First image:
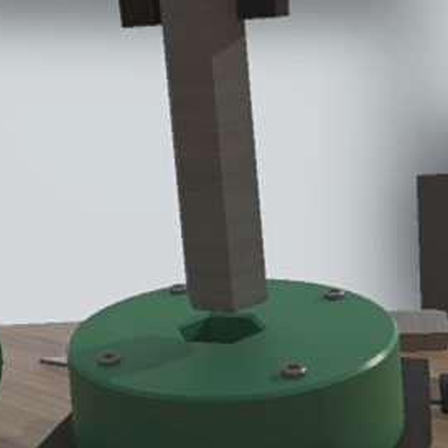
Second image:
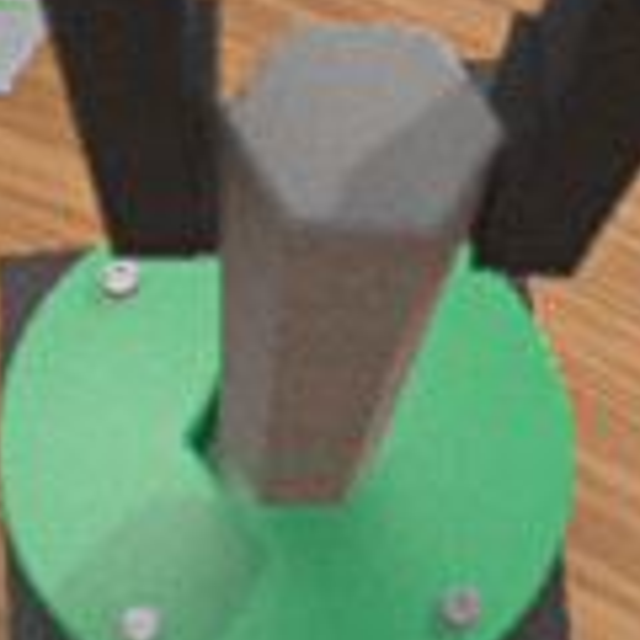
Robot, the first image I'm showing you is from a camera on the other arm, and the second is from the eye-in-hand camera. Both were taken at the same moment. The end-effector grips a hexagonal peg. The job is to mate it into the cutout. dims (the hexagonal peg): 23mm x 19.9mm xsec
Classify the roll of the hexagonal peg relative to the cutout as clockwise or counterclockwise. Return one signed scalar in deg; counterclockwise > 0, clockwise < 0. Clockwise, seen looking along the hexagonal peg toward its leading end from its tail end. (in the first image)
-5
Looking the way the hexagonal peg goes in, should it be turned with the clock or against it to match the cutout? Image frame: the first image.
Against it
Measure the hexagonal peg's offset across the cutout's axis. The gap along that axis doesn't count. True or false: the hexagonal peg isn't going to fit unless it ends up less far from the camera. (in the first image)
False
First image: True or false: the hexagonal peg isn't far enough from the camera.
True
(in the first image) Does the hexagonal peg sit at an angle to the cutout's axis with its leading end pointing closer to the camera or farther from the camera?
farther
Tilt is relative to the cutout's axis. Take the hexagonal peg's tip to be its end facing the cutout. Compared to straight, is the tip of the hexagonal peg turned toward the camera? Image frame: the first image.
No
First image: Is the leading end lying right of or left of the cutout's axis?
right
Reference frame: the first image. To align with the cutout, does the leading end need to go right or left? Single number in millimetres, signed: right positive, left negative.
-2.6
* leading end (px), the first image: x=226, y=298
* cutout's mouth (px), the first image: x=219, y=327
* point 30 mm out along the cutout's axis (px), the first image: x=210, y=218
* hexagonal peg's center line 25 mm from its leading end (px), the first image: x=218, y=206
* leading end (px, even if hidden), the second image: x=300, y=441
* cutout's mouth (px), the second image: x=268, y=434
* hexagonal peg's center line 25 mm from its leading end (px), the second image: x=311, y=385
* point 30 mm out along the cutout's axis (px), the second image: x=274, y=362
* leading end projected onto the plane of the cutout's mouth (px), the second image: x=297, y=460
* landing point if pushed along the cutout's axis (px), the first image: x=229, y=333
